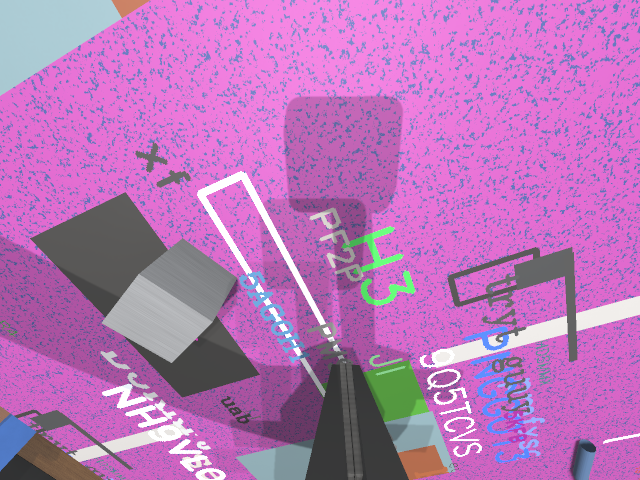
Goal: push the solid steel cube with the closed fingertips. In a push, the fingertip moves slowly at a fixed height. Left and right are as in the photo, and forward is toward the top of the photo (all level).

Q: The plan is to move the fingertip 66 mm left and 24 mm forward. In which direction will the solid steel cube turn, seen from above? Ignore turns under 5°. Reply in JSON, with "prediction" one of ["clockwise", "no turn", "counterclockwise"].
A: {"prediction": "clockwise"}
